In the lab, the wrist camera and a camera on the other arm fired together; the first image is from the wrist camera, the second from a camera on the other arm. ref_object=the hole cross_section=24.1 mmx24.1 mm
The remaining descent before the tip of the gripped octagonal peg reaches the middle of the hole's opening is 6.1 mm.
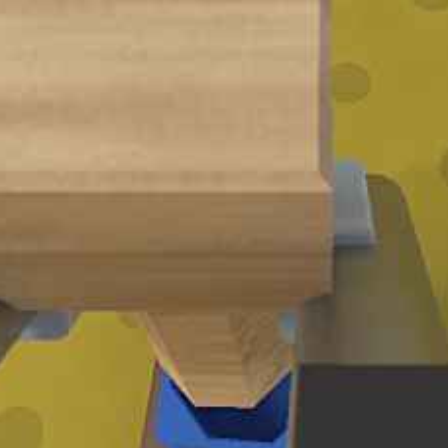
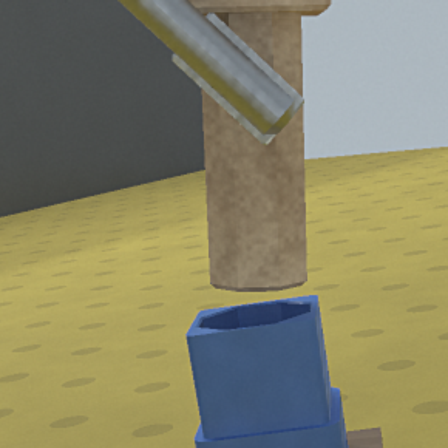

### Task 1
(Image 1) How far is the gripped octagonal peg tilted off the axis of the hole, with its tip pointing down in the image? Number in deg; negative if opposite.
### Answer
7
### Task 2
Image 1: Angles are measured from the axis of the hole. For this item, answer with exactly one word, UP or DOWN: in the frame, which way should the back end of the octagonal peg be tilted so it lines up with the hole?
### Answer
DOWN
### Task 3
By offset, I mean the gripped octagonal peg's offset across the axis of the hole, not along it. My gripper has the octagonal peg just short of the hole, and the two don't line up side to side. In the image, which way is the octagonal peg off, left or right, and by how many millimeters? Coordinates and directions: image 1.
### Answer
Left, 2.6 mm
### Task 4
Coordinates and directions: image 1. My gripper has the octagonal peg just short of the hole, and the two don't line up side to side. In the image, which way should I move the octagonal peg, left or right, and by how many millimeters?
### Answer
Right, 2.6 mm
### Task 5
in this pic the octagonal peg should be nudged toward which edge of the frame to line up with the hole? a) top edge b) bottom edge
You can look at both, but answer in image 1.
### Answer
b
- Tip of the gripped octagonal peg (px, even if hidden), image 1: [230, 339]
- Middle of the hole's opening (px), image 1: [249, 358]
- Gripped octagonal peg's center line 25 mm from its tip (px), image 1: [212, 279]
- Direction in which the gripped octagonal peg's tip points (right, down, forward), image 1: [0.02, 0.61, 0.79]
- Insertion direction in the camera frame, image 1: [0.03, 0.51, 0.86]
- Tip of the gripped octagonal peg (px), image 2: [258, 284]
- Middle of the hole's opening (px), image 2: [254, 314]
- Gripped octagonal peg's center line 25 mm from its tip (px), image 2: [254, 168]
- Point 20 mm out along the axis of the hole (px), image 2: [240, 223]
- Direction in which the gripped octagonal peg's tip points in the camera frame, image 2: [0.02, 0.97, 0.25]
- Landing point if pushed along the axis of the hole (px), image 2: [262, 310]
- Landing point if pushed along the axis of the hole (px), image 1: [234, 346]
